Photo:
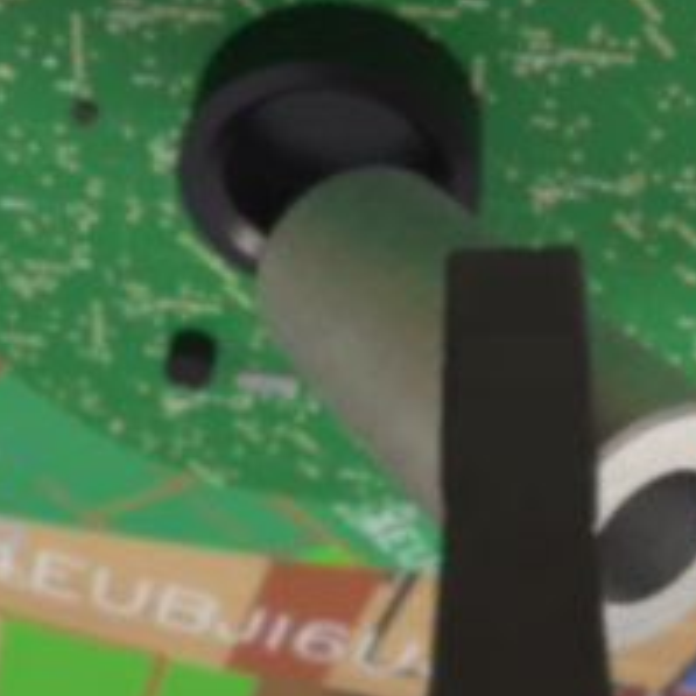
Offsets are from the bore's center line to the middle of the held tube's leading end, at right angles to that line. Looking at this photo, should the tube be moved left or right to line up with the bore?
It should be moved left.

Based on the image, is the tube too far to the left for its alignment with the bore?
No

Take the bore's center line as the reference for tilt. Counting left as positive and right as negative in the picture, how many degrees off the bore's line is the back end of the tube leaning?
-29°

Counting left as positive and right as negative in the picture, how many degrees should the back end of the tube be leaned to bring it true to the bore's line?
29°

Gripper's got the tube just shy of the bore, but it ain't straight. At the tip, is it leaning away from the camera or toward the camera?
Away

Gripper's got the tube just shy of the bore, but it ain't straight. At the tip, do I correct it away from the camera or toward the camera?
Toward

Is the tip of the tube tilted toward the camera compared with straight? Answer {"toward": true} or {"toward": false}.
{"toward": false}

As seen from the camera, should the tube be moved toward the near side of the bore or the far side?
far

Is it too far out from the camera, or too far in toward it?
Too far in toward the camera, 1.1 mm.

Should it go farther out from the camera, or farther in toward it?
Farther out from the camera, 1.1 mm.
